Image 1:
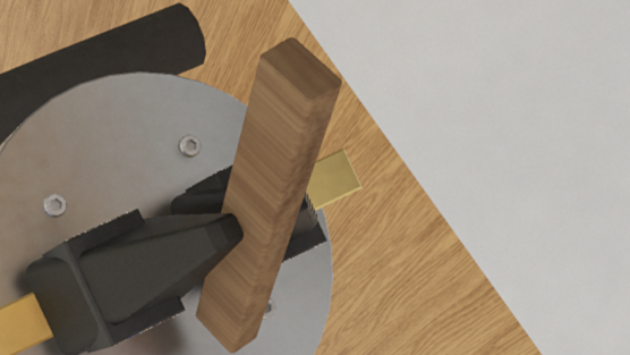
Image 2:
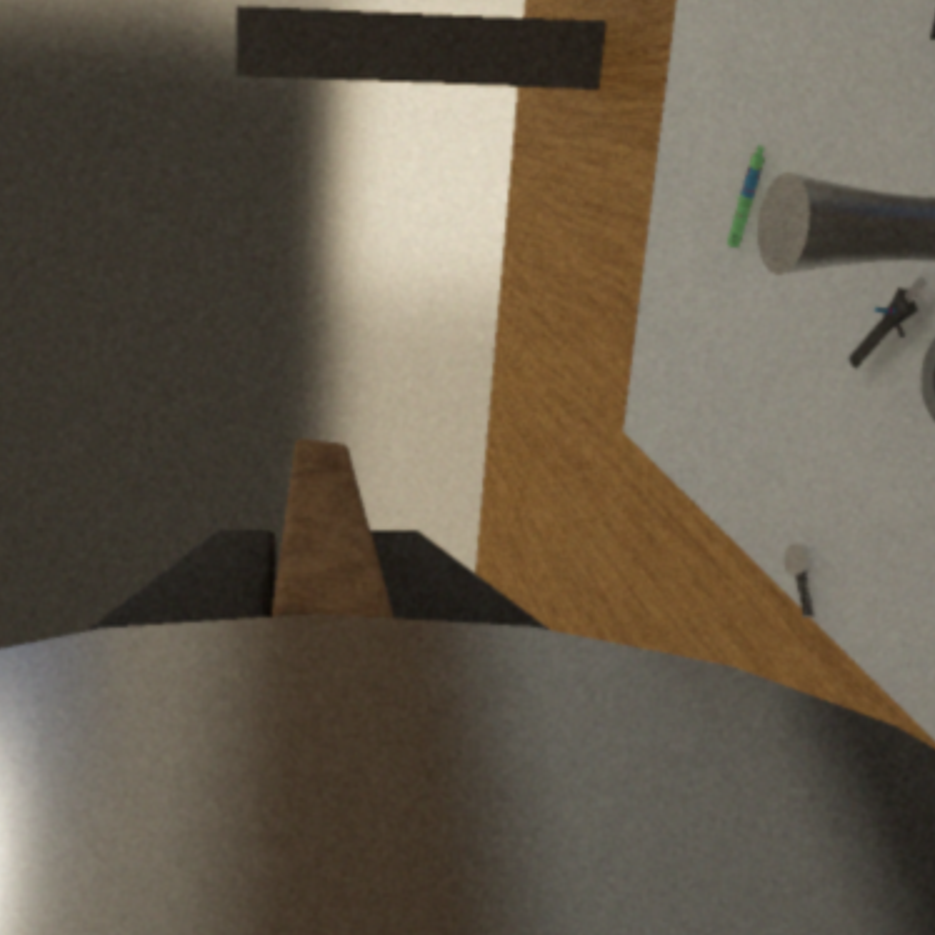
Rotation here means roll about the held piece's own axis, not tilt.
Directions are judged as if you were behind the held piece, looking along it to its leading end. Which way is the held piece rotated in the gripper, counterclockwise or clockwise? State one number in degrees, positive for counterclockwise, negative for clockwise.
-8

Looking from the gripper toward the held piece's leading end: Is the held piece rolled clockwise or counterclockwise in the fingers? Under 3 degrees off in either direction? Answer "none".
clockwise

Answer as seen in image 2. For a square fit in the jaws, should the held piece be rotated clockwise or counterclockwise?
counterclockwise

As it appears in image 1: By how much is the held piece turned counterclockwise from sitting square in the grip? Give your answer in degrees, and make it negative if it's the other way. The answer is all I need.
8

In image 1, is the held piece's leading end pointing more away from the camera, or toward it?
toward
